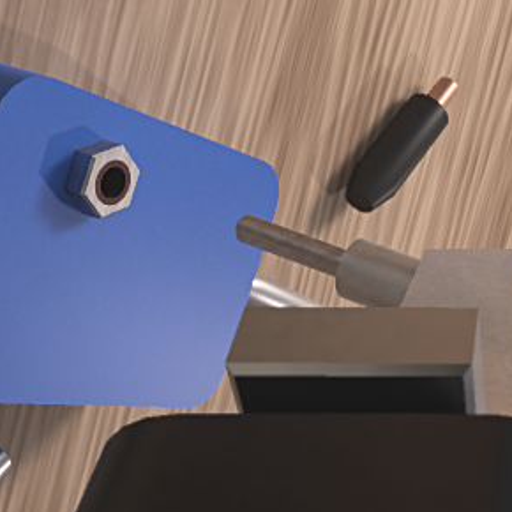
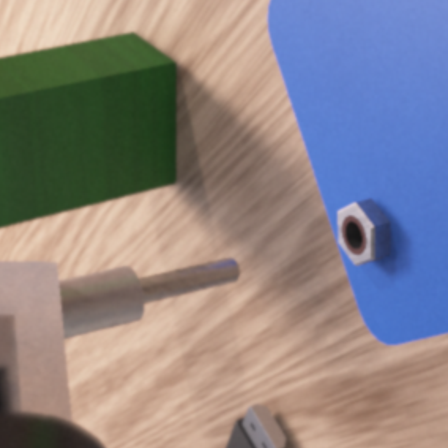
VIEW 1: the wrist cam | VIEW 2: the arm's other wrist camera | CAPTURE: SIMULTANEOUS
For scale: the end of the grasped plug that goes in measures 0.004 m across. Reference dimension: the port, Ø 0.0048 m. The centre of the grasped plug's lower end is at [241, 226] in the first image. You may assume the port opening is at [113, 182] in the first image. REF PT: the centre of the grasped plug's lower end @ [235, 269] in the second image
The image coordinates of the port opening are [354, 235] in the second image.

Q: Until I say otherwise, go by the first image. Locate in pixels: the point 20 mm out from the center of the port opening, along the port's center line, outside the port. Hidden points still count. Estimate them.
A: [226, 218]
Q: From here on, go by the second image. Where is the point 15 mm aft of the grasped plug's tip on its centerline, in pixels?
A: [149, 289]
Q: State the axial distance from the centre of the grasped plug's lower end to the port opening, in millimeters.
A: 22.7
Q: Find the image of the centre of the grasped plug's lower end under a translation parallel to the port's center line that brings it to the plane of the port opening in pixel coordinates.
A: [355, 234]
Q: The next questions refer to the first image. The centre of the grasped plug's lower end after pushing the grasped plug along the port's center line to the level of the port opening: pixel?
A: [112, 186]
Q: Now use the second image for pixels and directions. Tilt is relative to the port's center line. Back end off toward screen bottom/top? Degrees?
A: Toward screen top, 3°
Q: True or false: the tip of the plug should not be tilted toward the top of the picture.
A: False
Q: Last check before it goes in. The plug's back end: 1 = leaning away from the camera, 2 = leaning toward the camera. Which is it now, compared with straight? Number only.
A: 2
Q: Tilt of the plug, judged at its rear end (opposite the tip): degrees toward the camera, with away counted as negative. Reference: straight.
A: 2°
